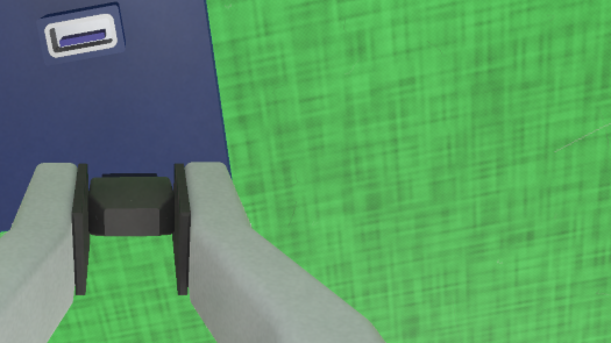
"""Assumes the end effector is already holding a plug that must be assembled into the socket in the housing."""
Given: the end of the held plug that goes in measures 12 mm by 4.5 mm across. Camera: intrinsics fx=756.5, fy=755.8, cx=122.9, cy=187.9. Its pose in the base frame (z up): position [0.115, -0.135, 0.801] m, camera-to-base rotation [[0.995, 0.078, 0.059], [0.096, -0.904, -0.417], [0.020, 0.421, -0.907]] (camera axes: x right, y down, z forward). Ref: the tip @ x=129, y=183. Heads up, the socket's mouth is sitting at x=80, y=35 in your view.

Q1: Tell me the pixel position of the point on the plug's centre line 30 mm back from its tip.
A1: x=131, y=221
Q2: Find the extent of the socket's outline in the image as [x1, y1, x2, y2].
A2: [48, 17, 113, 53]
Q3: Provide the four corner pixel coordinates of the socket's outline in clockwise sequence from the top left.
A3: x=48, y=28, x=108, y=17, x=113, y=42, x=53, y=53
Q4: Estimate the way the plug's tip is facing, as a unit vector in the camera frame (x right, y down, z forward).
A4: [-0.01, -0.23, 0.97]
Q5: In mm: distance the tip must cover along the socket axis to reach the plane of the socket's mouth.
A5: Hard to tell when looking along the axis: roughly 0 to 4 mm. A look from the side would help.
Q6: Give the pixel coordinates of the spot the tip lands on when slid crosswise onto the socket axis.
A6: x=80, y=36
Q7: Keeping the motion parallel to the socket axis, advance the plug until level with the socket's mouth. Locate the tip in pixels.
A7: x=129, y=181
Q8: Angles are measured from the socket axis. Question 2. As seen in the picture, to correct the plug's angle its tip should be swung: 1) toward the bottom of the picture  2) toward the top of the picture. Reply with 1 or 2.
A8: 2
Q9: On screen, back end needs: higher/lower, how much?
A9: Lower, 2.6°
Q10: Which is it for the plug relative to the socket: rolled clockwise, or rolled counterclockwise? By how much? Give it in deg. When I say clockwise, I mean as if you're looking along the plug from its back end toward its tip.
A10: Clockwise, 9.8°
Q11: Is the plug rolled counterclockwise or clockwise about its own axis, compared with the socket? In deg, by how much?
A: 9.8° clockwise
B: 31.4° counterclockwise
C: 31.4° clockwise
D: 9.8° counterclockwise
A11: A
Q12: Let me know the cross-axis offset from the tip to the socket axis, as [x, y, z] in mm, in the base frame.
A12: [-13.0, 30.0, -5.0]
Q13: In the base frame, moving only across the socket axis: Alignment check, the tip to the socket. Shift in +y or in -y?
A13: +y
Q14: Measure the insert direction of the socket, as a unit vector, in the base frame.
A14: [0.04, -0.15, -0.99]
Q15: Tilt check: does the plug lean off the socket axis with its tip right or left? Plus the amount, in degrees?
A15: Left, 0.8°
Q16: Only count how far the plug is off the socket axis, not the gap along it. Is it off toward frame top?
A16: No
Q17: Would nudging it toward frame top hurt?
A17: No
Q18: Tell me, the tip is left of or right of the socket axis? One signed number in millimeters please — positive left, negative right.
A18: -10.2
